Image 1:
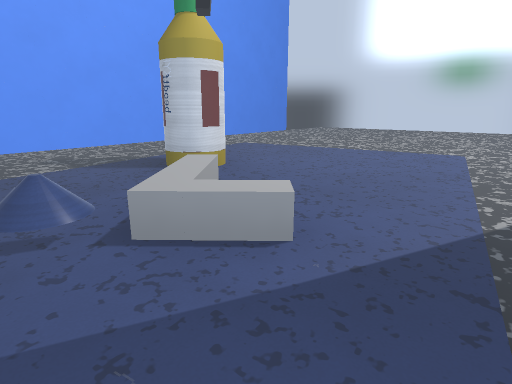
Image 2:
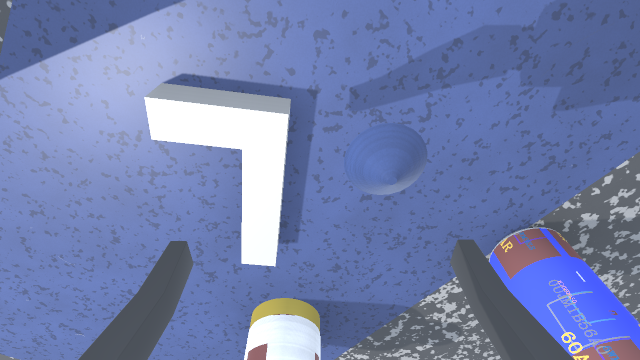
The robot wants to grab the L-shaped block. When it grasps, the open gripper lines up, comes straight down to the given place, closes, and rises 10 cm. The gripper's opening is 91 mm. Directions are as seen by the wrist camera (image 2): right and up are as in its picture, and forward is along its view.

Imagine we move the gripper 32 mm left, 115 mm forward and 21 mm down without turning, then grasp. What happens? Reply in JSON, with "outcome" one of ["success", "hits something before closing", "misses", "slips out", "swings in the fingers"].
{"outcome": "success"}
